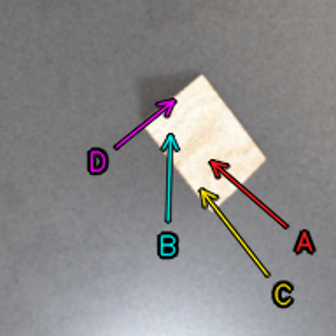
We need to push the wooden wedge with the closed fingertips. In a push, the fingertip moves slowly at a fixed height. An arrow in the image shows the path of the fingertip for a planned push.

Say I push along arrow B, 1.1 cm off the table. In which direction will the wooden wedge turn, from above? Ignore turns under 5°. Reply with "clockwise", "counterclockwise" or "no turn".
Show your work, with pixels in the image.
The push goes from (168, 221) to (170, 135).
In the image, it goes mostly up.
The center of mass is at (197, 147).
The push's line passes left of the center of mass.
Pushing up, left of the center of mass, turns it clockwise.
Answer: clockwise
